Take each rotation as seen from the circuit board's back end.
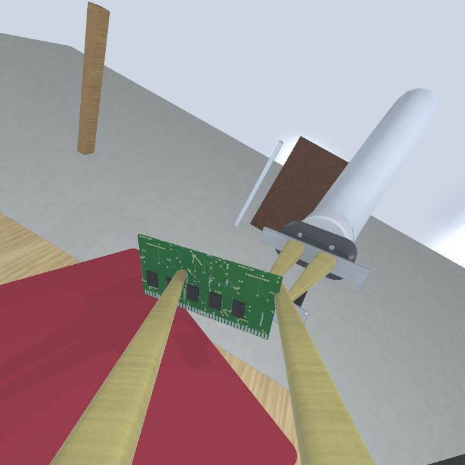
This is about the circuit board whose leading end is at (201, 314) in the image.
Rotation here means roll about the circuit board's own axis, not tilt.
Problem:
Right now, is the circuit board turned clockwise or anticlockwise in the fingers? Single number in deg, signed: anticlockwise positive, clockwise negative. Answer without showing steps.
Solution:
-19

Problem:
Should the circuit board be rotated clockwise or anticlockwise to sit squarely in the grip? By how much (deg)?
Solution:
19 deg anticlockwise
